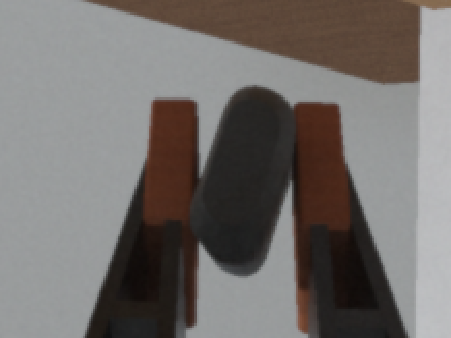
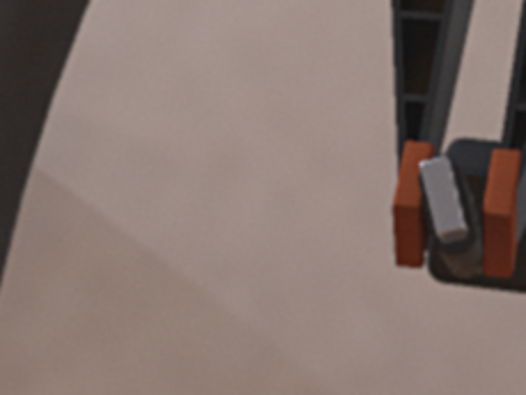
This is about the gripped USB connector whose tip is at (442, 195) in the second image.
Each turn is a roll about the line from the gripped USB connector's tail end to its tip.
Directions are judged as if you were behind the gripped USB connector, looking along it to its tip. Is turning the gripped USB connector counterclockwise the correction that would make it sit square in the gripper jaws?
Yes
